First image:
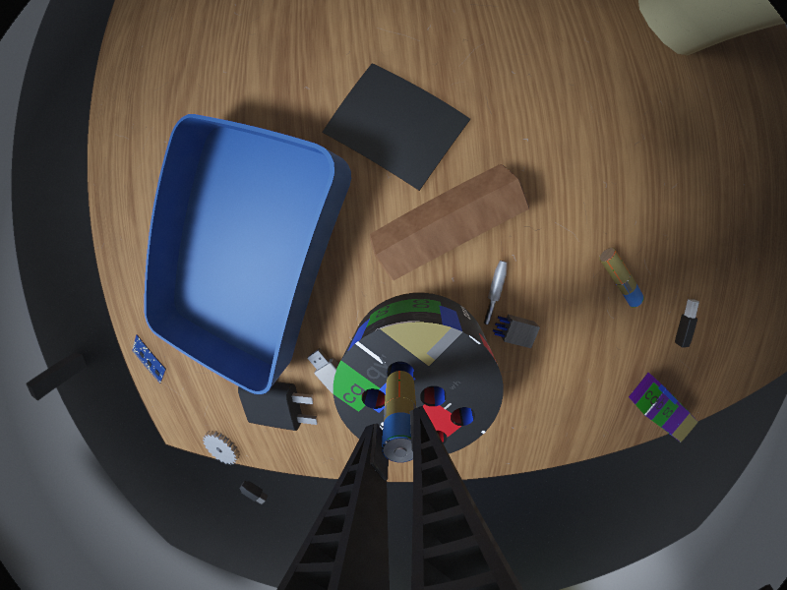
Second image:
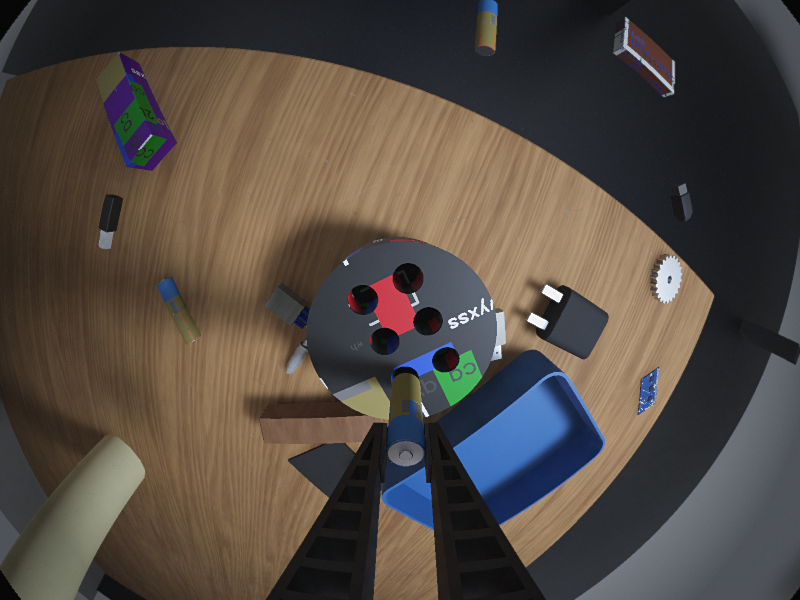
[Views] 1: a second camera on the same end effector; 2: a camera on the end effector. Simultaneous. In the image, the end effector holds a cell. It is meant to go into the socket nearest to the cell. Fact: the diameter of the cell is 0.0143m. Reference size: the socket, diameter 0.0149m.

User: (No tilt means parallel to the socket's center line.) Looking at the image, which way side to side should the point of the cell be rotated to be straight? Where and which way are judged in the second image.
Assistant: Left

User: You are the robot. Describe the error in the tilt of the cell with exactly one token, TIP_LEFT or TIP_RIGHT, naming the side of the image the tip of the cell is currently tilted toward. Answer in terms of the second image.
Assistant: TIP_RIGHT
